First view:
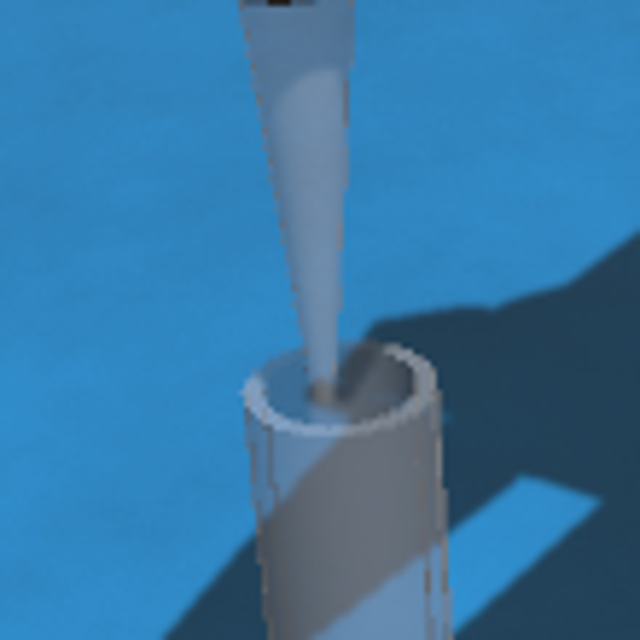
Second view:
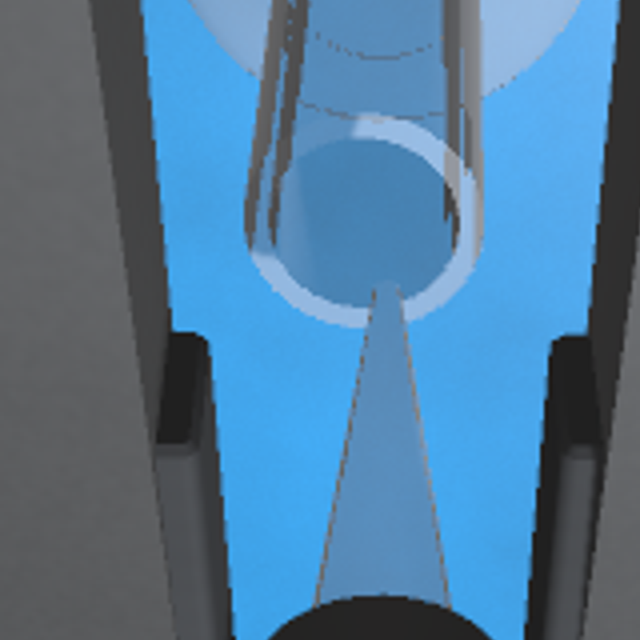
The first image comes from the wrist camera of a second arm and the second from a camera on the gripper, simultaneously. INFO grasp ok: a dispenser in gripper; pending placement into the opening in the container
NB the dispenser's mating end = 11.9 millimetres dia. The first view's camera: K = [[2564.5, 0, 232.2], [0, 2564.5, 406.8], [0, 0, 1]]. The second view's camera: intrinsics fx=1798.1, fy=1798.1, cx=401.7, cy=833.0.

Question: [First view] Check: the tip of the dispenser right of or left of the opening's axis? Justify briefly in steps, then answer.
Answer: Tip at (323, 399), opening at (339, 386)
Gap along the axis ≈ 1.7 mm
Pushed straight in, it lands at (324, 413)
Its miss has a component of 17.0 px left
Scale that way ≈ 9.21 px/mm
Offset = 17.0 / 9.21 = 1.8 mm
Answer: left
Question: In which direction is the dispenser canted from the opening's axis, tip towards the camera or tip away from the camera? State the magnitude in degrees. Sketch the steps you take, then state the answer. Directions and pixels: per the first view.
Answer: Tip at (323, 399)
30 mm back along its center line: (306, 144)
If it were straight, that would be at (302, 144)
The difference has a component of 1.1 px towards the camera
At about 4.05 px/mm, that's 1.1 / 4.05 = 0.3 mm
Its rear end leans asin(0.3 / 30) = 1° that way, so its tip points away from the camera
Answer: away, 1°
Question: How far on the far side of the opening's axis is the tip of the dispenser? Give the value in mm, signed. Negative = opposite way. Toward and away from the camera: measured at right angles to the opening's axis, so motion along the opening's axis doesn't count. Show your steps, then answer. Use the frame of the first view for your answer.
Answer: The first view: tip at (323, 399), opening at (339, 386)
The second view: tip at (387, 291), opening at (363, 226)
Let g be the gap along the axis, d the offset away from the first view's camera, and s the offset to the right in the first view
s ≈ -1.8 mm
In the first view it looks -1.2 mm out along the axis: 0.87 g + 0.49 d = -1.2
In the second view it looks 5.4 mm out along the axis: 0.54 g - 0.61 d - 0.58 s = 5.4
Solving: g = 1.8 mm, d = -5.6 mm
Answer: -5.6
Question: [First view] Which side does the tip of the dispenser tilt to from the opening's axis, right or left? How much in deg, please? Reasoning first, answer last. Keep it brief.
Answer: Tip at (323, 399)
30 mm back along its center line: (306, 144)
If it were straight, that would be at (302, 144)
The difference has a component of 4.0 px right
At about 9.85 px/mm, that's 4.0 / 9.85 = 0.4 mm
Its rear end leans asin(0.4 / 30) = 1° that way, so its tip points left
Answer: left, 1°
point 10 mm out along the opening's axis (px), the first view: (333, 306)
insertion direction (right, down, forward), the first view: [0.09, 0.86, 0.50]
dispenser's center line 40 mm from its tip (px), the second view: (382, 599)
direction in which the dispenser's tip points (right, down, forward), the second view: [0.00, -0.78, 0.63]
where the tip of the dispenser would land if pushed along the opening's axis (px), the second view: (387, 279)
